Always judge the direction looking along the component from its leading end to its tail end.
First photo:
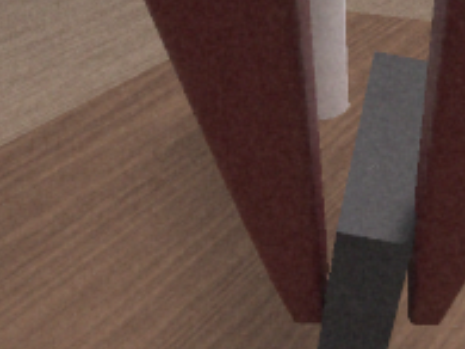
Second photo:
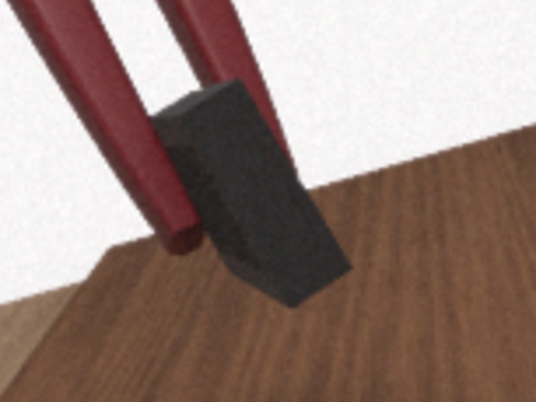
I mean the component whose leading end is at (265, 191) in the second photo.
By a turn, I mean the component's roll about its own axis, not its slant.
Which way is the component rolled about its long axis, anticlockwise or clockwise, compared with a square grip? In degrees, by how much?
anticlockwise, 8 degrees
